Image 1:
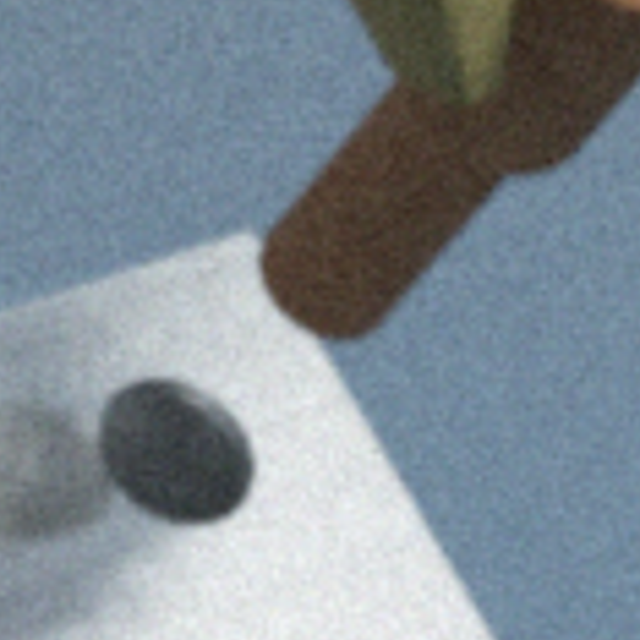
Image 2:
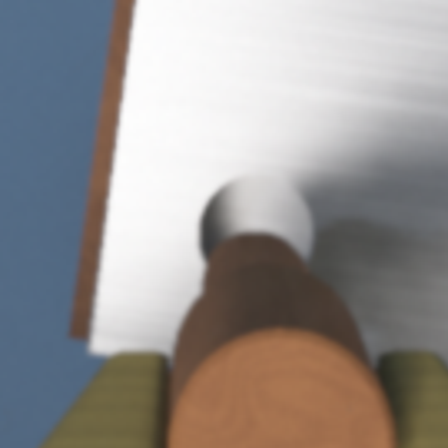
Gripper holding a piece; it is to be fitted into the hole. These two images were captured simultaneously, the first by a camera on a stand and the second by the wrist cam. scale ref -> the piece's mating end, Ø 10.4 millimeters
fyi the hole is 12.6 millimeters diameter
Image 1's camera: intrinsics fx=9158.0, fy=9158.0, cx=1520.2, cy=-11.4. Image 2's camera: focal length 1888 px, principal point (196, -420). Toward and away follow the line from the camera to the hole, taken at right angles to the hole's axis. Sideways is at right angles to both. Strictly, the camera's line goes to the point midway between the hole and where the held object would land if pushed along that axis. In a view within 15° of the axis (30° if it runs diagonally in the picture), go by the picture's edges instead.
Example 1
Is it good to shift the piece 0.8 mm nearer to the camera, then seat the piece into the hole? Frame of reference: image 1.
Yes. It's already straight, so go ahead.
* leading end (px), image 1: (324, 278)
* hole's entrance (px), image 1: (177, 451)
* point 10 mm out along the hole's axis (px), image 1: (233, 385)
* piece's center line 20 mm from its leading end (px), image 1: (443, 137)
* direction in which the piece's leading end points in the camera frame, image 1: [-0.50, 0.51, 0.70]
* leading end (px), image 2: (255, 287)
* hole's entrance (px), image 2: (255, 234)
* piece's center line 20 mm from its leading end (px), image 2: (264, 339)
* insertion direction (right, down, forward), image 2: [0.00, 0.15, 0.99]
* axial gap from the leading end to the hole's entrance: 24.9 mm
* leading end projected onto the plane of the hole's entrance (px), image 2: (248, 236)
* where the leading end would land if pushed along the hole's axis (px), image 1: (183, 445)
